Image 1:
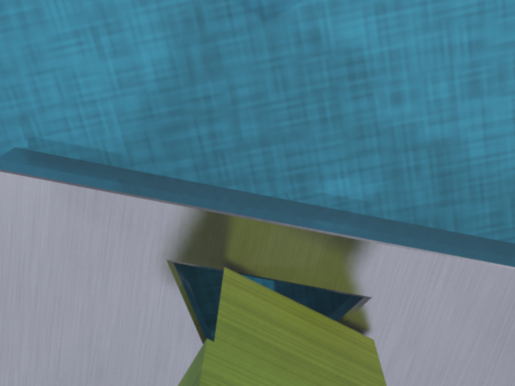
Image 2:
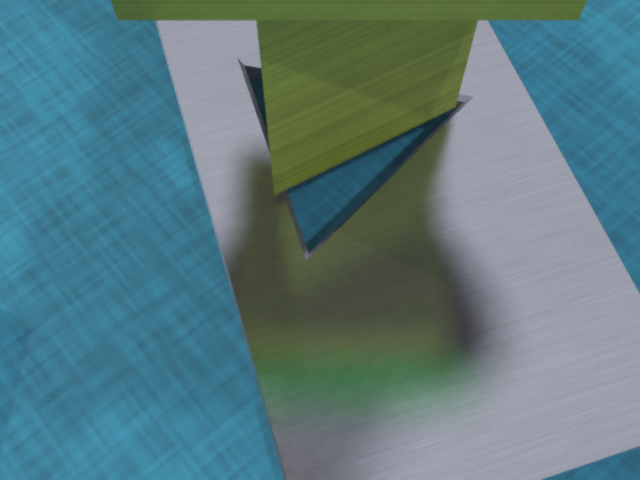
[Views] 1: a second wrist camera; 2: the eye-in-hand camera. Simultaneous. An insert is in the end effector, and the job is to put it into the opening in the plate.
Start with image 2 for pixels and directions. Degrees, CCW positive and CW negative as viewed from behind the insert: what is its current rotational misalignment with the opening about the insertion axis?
-17.4°
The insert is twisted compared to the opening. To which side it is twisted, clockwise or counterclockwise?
Clockwise
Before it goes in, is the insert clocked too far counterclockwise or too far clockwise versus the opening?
clockwise
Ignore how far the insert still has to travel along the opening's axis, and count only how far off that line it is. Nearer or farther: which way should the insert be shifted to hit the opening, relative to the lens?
Nearer
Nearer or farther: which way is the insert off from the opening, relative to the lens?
Farther
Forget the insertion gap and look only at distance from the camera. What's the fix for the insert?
Move it toward the camera.
